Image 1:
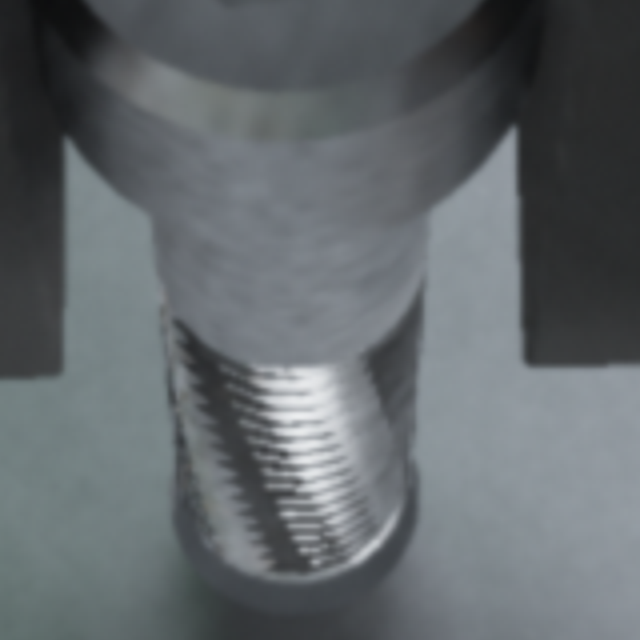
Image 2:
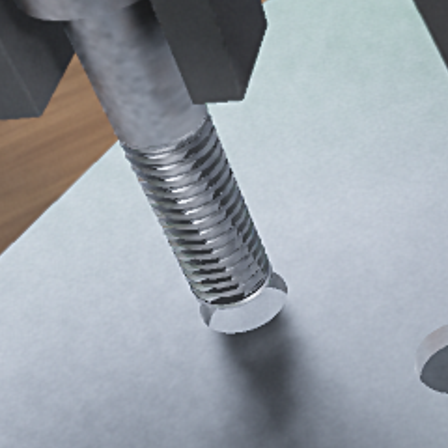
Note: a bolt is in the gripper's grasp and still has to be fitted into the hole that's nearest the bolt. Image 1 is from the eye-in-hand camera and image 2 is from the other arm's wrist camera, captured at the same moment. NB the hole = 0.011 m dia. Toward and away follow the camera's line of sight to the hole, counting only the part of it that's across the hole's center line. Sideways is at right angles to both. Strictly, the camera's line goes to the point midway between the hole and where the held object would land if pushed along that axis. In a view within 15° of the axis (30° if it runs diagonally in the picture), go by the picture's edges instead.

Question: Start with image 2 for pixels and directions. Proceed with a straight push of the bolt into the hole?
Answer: Yes. It's lined up and straight, so guide it straight in.

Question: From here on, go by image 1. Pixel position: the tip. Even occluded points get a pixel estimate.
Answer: (293, 476)

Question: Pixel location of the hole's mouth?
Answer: (294, 494)

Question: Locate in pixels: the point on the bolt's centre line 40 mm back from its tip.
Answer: (288, 45)

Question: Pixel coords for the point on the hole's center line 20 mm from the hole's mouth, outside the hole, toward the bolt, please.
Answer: (292, 323)

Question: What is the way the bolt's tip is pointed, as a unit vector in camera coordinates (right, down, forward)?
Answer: [0.08, 0.25, 0.97]

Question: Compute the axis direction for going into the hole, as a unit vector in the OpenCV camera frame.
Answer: [0.08, 0.24, 0.97]

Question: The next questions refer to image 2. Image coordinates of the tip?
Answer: (233, 282)

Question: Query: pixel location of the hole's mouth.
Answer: (243, 299)

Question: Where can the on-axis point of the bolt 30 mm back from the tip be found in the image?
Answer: (144, 80)

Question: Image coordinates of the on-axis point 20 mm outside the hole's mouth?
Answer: (190, 179)

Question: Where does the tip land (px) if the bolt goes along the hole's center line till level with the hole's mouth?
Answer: (242, 302)

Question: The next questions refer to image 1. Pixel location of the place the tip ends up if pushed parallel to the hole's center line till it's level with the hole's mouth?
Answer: (294, 504)
